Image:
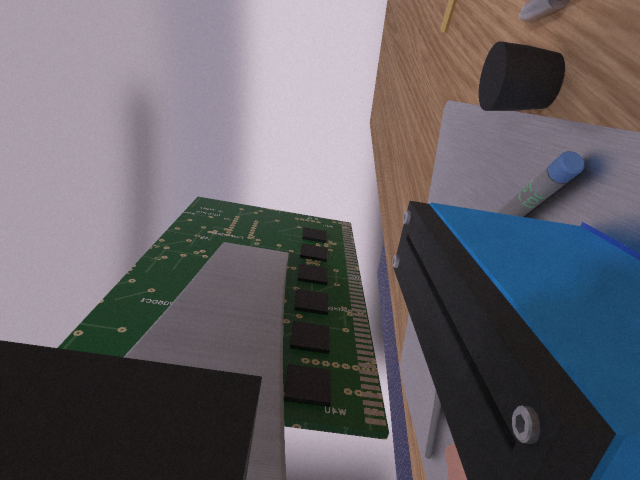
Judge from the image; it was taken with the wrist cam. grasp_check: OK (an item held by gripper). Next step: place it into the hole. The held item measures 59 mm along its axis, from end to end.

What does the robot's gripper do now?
It's lined up and straight, so push it straight in.
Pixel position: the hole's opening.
[438, 299]
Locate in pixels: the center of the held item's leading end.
[362, 288]
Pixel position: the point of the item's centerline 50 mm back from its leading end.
[178, 259]
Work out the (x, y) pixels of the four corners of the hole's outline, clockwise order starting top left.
[408, 235], [509, 432], [505, 441], [406, 240]
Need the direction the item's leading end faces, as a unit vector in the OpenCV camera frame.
[0.98, 0.16, 0.08]
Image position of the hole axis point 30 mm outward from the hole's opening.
[331, 283]
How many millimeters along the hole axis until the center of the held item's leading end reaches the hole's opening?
21.5 mm
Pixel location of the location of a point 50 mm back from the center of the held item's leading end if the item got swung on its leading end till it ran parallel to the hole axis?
[179, 261]
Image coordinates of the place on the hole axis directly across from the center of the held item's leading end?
[362, 288]
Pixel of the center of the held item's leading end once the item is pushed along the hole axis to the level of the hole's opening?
[438, 299]
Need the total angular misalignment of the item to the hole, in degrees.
1.7 degrees
